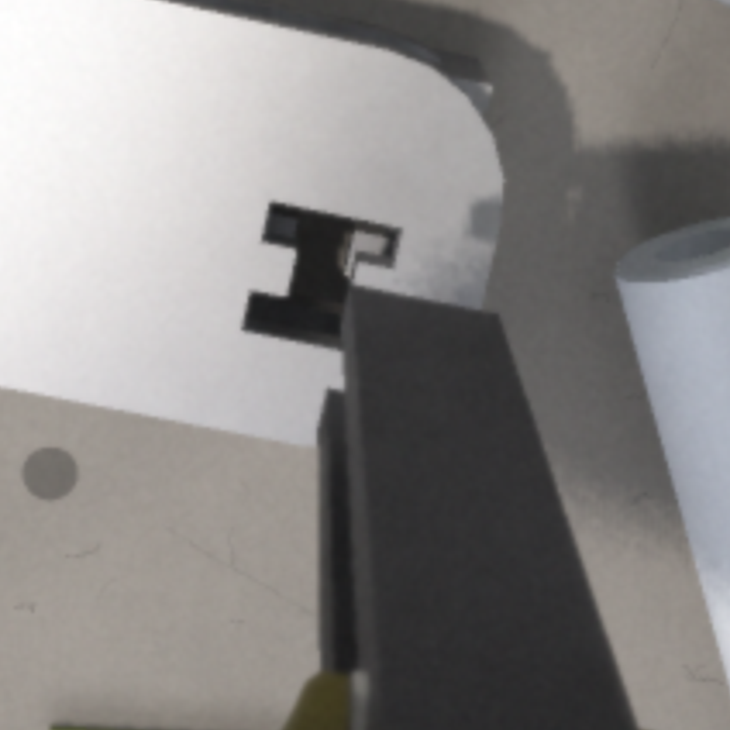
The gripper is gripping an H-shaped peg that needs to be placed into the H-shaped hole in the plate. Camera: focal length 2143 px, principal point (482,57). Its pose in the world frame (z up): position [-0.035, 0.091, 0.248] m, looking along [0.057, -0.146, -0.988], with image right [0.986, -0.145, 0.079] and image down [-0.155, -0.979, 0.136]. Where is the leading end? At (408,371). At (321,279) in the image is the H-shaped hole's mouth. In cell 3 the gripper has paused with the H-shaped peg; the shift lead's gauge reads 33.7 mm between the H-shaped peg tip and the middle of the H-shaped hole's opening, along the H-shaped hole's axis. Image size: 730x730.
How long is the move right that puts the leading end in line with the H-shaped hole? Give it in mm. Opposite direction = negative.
-7.5
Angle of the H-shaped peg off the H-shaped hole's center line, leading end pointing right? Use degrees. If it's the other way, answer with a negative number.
0.0
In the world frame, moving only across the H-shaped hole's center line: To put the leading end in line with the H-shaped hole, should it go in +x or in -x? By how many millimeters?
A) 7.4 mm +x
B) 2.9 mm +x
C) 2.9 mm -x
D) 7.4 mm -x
D
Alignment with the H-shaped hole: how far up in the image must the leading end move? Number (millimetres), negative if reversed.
0.3
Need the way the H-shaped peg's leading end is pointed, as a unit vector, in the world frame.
[0.00, 0.00, -1.00]
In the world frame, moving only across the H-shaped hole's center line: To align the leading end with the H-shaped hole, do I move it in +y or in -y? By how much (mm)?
+y, 1.4 mm
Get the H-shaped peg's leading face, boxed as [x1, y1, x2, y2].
[321, 284, 494, 456]
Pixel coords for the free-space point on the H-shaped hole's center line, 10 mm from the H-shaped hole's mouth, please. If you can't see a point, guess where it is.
(322,303)
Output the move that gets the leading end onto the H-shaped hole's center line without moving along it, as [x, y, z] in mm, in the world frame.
[-7.4, 1.4, 0.0]
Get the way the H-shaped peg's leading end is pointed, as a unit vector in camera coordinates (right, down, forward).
[-0.08, -0.14, 0.99]
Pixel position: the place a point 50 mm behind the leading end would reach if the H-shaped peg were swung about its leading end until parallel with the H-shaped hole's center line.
(441,582)
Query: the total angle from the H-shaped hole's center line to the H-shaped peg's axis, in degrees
0.0°
